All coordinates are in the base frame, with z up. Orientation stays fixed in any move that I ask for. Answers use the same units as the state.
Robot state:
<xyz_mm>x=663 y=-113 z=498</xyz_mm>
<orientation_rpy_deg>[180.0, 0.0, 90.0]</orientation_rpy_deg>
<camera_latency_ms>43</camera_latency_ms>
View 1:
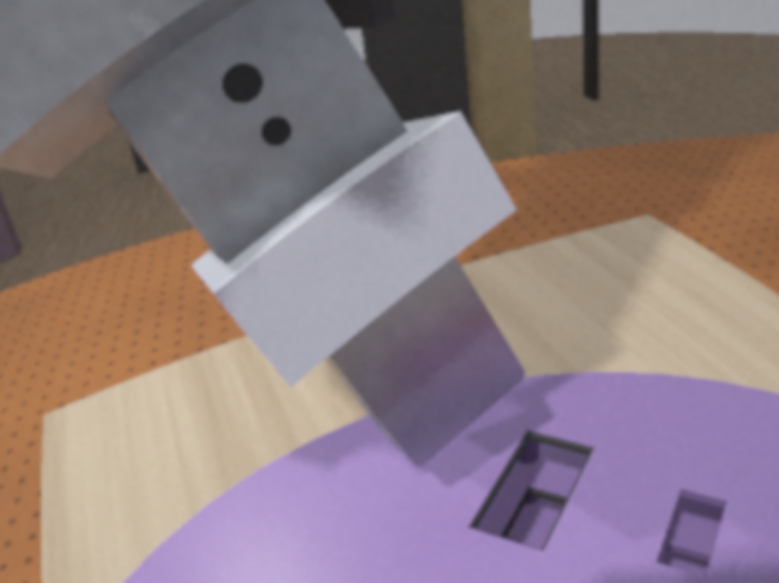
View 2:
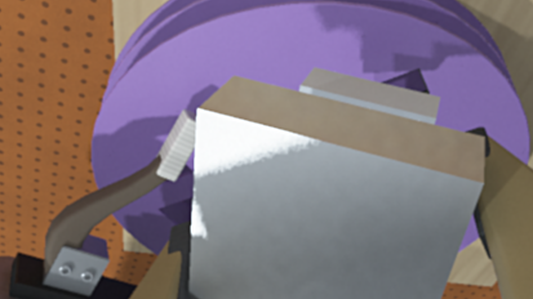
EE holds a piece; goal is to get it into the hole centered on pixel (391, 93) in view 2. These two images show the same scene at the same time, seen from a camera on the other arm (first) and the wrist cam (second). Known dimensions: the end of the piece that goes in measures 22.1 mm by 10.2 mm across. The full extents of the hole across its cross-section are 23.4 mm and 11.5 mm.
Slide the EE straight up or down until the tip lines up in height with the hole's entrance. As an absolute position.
x=663 y=-113 z=485
